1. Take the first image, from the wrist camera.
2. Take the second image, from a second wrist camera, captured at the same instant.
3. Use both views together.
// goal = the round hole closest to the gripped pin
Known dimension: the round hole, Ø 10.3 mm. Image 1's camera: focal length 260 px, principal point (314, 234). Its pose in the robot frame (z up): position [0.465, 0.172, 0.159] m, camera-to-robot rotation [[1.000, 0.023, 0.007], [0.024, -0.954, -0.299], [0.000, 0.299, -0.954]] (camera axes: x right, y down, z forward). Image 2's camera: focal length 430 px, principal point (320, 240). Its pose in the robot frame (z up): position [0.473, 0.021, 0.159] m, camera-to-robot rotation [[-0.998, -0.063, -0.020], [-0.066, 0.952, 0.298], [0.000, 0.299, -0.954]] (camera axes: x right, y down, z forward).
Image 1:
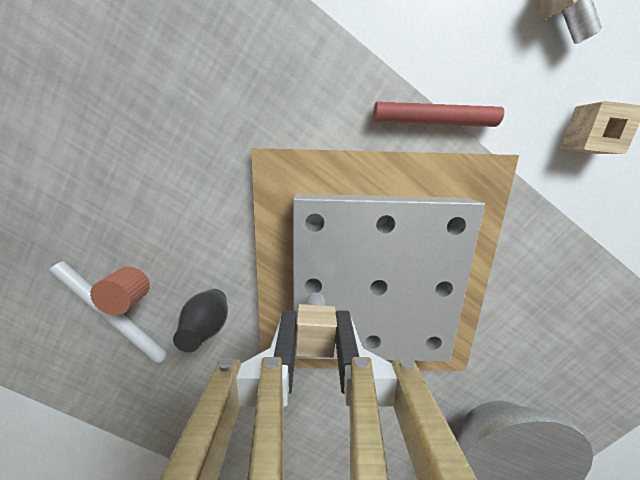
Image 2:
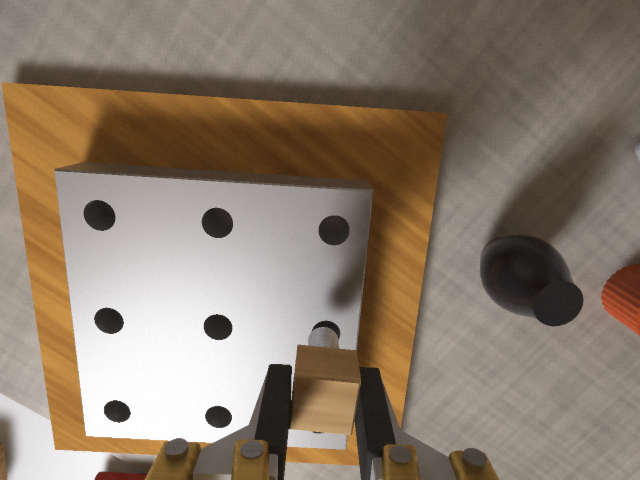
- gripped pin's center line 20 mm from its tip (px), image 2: (323, 375)
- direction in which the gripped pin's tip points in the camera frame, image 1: [0.00, -0.30, 0.95]
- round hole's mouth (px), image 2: (325, 333)

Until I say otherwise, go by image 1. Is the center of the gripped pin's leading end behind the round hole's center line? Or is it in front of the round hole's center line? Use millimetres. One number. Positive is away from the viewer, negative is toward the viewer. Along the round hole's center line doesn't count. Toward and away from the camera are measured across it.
3.1

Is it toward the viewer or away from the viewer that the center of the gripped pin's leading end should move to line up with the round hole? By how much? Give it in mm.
toward, 3.1 mm
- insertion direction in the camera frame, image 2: [0.00, -0.30, 0.95]
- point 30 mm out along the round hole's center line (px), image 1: (313, 317)
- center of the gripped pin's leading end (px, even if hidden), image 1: (315, 299)
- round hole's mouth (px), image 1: (313, 286)
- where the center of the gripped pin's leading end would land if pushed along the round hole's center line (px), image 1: (315, 291)
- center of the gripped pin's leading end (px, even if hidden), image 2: (323, 339)
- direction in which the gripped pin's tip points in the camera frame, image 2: [0.00, -0.30, 0.95]

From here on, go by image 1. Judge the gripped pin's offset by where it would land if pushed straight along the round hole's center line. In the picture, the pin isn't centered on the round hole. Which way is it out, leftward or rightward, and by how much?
Rightward, 1.2 mm

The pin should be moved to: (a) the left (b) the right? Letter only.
a
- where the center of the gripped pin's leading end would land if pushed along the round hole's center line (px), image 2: (322, 325)
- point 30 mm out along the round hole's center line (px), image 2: (327, 386)

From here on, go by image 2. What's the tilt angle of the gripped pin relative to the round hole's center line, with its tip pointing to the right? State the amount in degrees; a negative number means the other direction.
0

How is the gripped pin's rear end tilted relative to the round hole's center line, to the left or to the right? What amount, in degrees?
0 degrees
